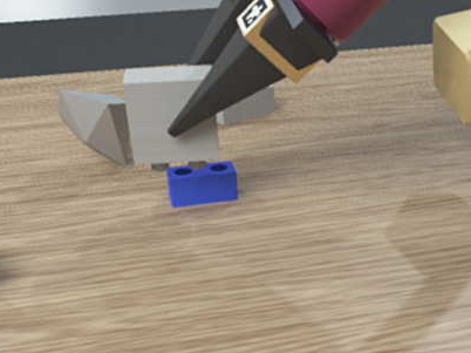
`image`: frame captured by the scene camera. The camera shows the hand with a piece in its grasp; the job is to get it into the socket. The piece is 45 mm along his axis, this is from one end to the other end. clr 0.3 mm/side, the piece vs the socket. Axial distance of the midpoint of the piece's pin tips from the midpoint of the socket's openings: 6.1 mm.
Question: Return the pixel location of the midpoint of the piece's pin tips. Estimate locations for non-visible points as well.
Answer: x=179, y=166
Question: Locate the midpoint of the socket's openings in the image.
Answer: x=200, y=169
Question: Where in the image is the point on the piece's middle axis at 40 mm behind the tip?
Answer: x=169, y=84
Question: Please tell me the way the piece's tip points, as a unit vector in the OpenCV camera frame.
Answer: [0.02, 0.82, 0.57]
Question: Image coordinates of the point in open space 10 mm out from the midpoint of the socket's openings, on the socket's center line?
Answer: x=199, y=150
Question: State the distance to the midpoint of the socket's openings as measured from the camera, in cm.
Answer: 38.3 cm
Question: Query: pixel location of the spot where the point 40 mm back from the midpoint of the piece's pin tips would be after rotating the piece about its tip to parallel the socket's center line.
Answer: x=170, y=82
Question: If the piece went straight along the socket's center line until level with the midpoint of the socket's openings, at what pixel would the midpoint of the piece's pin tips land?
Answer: x=180, y=179
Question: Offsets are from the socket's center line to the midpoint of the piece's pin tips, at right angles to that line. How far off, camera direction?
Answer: 9.4 mm too close to the camera.
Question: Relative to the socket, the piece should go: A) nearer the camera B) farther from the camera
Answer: B
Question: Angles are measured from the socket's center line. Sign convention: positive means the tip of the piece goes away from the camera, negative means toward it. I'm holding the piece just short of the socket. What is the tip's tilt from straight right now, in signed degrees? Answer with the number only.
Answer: 4
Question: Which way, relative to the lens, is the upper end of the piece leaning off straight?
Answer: Toward the lens
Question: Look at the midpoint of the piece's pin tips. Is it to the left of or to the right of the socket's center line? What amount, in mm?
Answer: Left, 10.2 mm
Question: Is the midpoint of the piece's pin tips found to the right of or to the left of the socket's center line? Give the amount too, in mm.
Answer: Left, 10.2 mm
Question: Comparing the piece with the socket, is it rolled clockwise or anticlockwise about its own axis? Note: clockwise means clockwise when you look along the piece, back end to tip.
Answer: Clockwise
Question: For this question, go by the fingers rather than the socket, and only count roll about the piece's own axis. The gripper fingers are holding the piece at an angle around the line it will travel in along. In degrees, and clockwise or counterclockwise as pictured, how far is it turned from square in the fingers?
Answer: 7 degrees, clockwise
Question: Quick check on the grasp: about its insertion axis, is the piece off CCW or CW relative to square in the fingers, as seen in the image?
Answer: CW
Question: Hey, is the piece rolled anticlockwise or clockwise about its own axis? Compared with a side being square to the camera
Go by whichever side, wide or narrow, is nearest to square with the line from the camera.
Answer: Clockwise
